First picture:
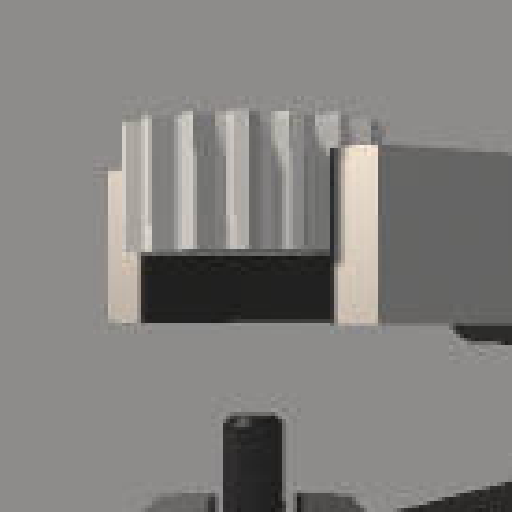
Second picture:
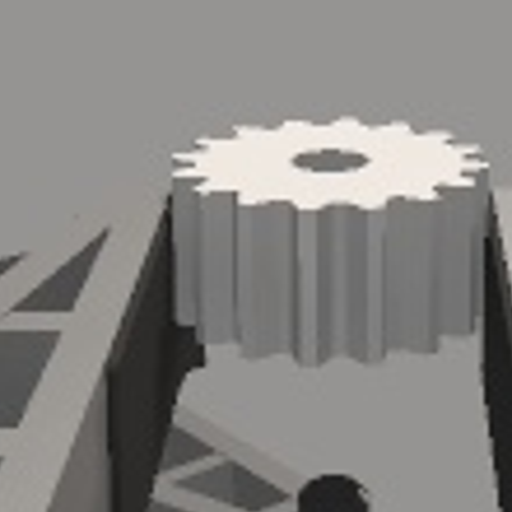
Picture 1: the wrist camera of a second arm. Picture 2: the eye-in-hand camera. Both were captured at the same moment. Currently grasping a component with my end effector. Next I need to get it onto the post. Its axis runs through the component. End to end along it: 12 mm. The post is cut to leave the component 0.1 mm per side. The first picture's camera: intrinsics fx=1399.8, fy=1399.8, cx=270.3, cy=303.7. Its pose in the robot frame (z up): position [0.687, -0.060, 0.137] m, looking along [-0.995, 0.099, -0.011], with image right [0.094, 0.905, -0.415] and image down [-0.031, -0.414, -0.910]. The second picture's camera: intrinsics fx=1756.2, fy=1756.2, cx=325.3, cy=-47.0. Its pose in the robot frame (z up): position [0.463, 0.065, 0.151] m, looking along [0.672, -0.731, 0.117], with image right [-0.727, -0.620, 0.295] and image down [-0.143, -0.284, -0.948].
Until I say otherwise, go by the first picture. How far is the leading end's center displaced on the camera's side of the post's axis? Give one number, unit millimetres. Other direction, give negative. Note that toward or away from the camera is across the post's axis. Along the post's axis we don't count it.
0.1
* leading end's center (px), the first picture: (253, 252)
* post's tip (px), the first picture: (253, 415)
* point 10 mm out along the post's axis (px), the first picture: (252, 310)
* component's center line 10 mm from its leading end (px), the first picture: (252, 148)
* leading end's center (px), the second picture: (330, 305)
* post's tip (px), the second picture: (333, 486)
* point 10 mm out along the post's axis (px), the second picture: (332, 371)
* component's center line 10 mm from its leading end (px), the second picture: (329, 185)
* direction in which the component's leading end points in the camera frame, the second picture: [0.01, 0.99, 0.17]
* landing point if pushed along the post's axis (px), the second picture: (332, 486)
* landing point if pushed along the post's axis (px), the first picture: (253, 415)
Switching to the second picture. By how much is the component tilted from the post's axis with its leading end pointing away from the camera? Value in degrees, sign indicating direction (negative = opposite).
0
